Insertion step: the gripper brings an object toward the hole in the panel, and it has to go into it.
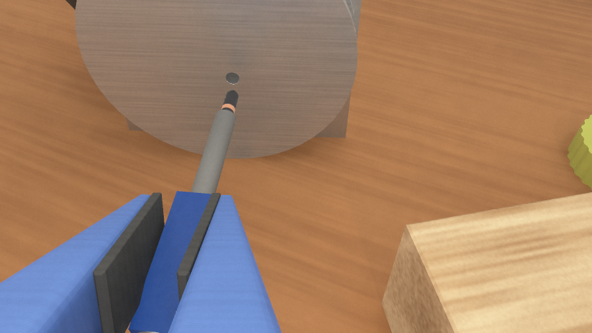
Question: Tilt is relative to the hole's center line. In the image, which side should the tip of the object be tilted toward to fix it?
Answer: Left
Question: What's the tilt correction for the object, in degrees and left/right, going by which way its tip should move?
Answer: 3° left
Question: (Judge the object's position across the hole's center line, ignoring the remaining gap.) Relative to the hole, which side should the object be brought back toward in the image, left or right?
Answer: Left
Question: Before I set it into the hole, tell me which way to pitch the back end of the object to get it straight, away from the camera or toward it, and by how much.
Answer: Toward the camera by 2°
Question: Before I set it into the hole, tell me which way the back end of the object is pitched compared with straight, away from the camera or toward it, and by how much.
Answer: Away from the camera by 2°
